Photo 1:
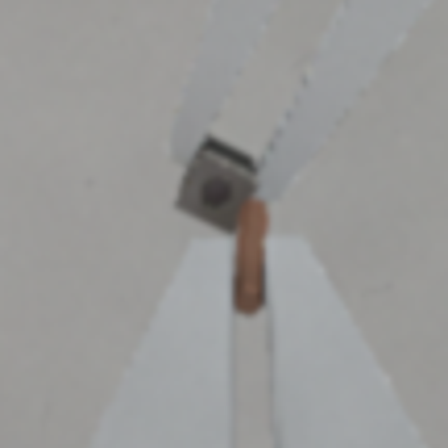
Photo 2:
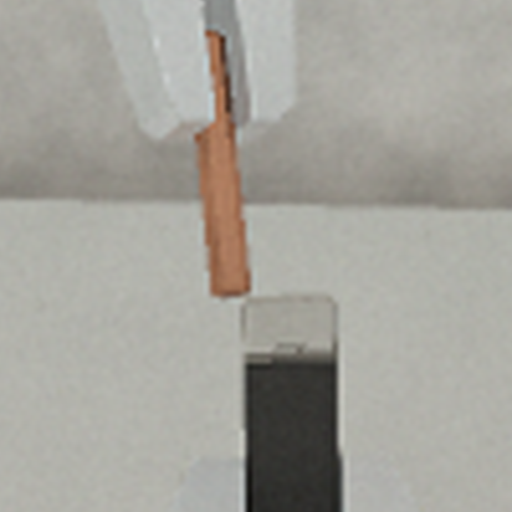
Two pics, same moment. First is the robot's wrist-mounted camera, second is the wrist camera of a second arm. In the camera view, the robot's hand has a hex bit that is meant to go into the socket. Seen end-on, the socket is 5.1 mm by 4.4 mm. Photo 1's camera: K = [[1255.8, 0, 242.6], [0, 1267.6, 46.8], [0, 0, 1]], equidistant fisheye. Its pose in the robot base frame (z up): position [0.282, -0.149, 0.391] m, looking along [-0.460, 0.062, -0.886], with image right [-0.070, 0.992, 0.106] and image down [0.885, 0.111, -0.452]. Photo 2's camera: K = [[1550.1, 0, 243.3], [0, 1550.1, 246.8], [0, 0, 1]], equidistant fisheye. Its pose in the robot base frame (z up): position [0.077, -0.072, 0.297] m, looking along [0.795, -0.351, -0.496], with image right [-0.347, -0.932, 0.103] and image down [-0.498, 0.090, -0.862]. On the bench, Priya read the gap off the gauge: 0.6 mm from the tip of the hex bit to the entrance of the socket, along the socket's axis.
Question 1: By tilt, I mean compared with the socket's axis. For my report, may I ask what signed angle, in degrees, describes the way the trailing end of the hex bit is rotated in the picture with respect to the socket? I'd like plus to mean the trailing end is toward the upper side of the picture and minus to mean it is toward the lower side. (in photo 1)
-15°
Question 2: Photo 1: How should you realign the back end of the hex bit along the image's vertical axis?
Tilt it up
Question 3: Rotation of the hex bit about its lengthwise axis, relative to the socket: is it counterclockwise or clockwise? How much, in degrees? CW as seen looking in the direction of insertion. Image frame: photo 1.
Hard to tell from this view: somewhere between 12° clockwise and 20° counterclockwise. I'd look again from closer, or from another side.
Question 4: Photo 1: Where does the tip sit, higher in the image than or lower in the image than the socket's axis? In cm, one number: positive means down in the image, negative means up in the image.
0.2
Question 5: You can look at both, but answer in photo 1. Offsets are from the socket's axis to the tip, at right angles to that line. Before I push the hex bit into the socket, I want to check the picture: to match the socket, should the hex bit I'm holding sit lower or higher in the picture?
higher
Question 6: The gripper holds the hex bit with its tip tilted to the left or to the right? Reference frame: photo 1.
The tip is tilted to the right.
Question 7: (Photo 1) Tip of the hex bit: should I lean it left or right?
Left.
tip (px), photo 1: (254, 210)
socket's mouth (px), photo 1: (217, 195)
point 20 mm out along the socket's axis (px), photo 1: (215, 213)
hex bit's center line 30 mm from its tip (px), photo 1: (248, 298)
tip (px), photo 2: (231, 295)
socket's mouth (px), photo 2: (287, 298)
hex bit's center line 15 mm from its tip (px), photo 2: (218, 168)
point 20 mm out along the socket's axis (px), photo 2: (282, 122)
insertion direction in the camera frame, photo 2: [0.03, 1.00, 0.04]
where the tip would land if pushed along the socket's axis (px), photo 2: (231, 300)
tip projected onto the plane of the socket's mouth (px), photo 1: (254, 209)
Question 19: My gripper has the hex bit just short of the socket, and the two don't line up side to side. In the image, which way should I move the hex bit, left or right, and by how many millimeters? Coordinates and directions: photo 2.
Right, 6 mm
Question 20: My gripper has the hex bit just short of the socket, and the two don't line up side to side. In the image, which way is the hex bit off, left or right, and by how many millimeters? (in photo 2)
Left, 6 mm
